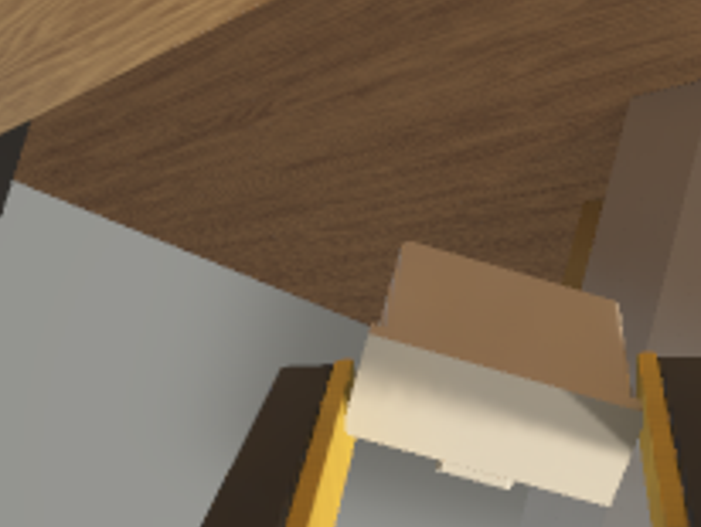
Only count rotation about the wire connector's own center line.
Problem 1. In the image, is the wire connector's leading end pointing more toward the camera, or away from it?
away
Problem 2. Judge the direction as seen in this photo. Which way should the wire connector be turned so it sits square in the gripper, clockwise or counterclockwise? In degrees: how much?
19° counterclockwise
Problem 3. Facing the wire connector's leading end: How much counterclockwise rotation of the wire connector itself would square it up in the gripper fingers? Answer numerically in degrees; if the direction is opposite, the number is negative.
-19
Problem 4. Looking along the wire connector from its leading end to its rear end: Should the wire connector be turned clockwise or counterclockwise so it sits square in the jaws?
clockwise
